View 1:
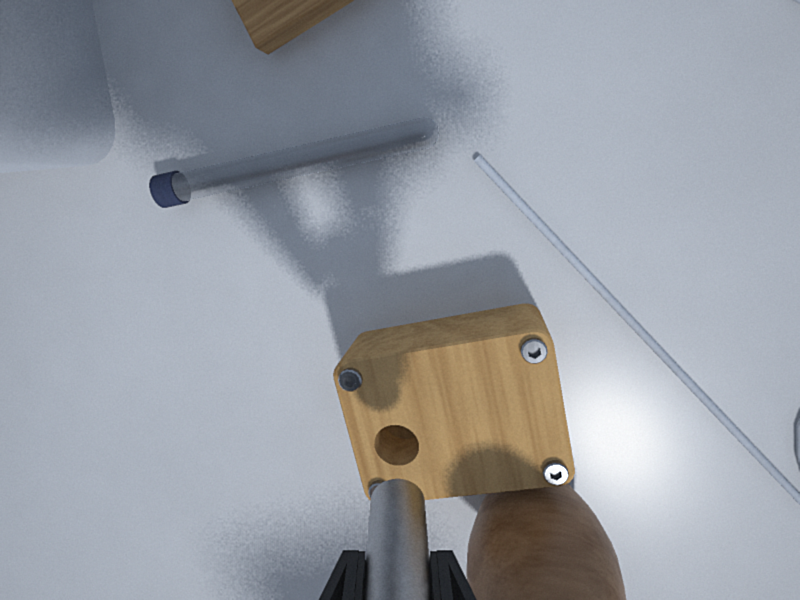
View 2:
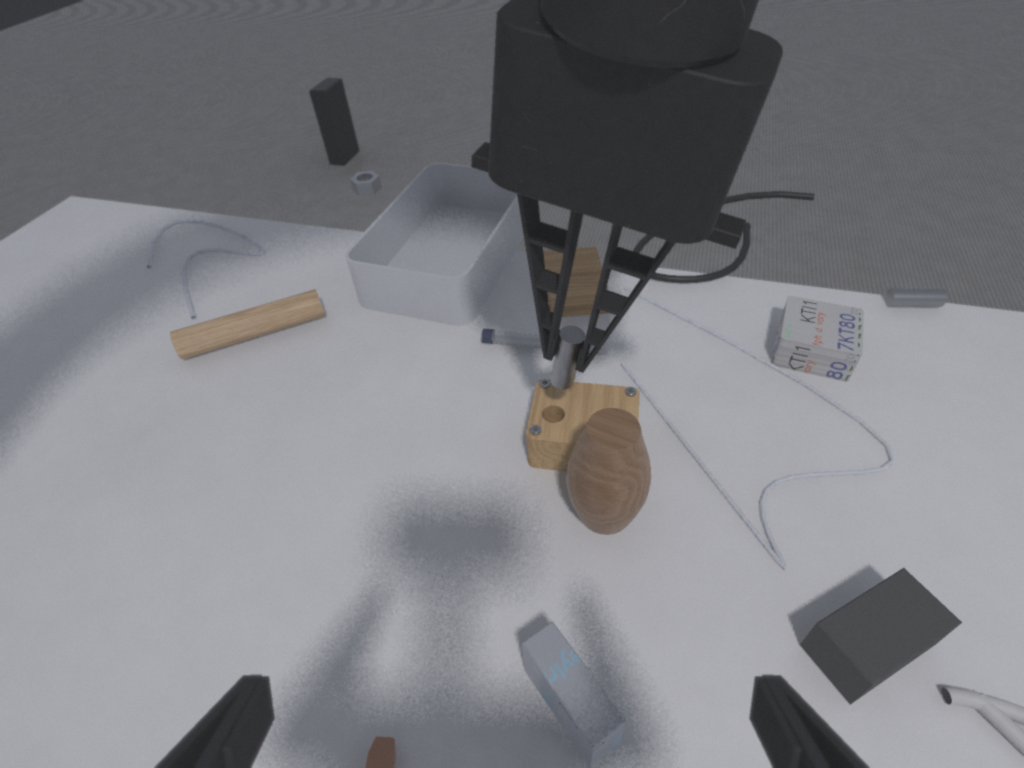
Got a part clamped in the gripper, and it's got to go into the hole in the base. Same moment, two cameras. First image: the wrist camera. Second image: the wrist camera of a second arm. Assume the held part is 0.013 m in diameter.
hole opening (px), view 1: [396, 445]
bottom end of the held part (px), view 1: [397, 502]
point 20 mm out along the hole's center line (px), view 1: [384, 485]
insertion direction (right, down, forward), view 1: [0.15, -0.25, 0.96]
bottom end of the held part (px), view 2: [562, 380]
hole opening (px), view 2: [553, 414]
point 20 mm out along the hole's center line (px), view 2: [553, 390]
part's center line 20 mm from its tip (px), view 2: [567, 355]
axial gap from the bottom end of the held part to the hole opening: 28.3 mm
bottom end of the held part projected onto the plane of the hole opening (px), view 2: [561, 414]
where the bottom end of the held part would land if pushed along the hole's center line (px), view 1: [412, 441]

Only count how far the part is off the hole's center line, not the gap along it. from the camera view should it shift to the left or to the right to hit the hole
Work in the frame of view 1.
to the left

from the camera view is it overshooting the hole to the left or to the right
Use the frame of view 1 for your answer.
to the right

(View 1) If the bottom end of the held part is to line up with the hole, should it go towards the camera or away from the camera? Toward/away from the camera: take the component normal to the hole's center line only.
away

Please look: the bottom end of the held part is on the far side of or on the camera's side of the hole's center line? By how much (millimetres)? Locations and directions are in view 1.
2.7 mm to the camera's side

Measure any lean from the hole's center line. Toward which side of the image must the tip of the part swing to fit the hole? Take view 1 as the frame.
Right
